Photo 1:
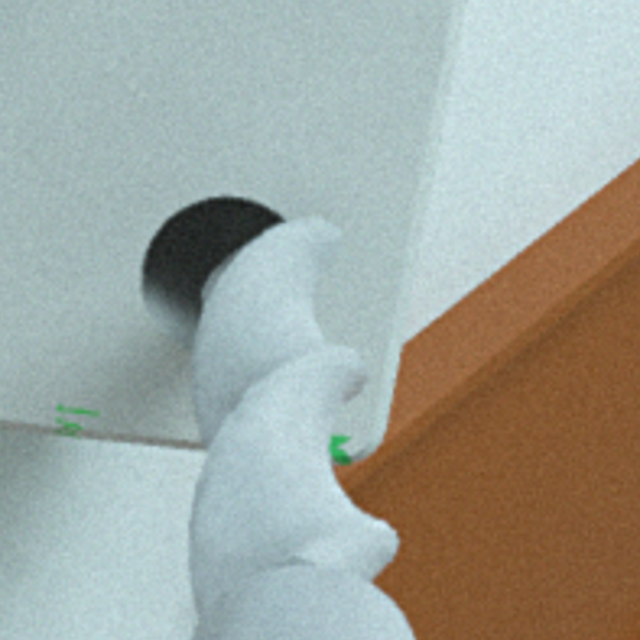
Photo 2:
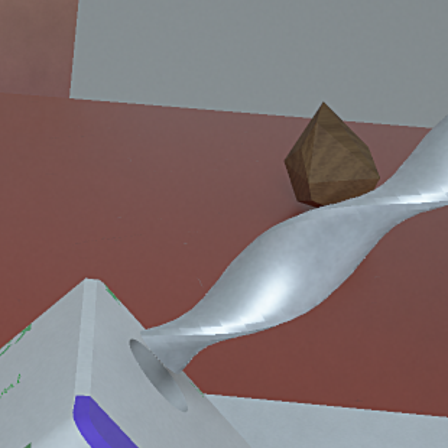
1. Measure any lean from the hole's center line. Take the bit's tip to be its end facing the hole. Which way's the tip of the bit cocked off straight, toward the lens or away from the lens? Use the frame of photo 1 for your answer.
Away

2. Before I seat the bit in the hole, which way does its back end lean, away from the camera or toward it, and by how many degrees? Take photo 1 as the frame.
Toward the camera, by 2 degrees.

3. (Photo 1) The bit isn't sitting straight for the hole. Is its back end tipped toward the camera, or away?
Toward

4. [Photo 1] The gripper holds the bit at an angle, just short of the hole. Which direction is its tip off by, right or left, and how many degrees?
Right, 5 degrees

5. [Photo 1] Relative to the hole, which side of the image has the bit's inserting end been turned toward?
Right

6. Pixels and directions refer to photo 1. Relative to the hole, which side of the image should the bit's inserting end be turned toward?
Left

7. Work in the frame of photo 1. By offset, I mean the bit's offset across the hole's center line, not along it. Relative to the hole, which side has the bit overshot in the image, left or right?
Right
